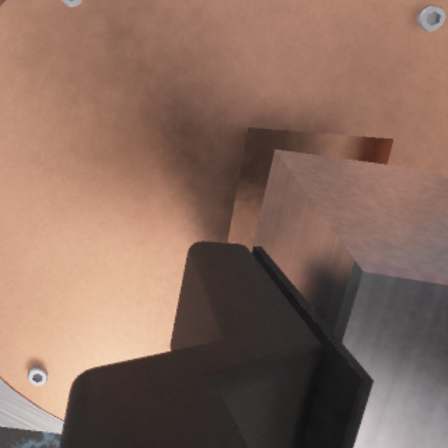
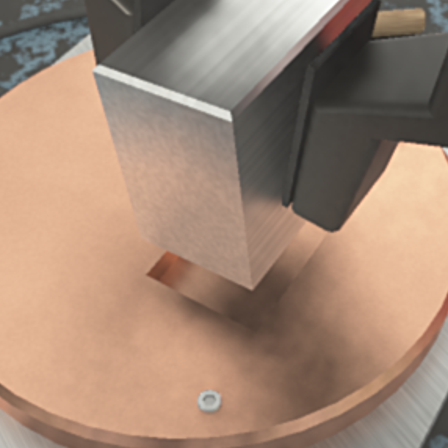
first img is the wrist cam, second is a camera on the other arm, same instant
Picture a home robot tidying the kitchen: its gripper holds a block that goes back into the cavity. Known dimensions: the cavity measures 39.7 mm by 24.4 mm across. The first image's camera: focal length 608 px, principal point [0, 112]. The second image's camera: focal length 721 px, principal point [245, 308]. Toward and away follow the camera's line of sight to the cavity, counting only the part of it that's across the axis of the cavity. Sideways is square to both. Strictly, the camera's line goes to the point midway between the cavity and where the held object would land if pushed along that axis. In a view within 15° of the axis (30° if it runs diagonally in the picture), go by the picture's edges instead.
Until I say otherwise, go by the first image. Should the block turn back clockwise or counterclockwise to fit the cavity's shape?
counterclockwise

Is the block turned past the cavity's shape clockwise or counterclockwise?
clockwise

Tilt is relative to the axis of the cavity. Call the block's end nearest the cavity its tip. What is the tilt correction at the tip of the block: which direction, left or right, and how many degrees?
Left, 4°

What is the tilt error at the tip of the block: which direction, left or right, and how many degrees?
Right, 4°
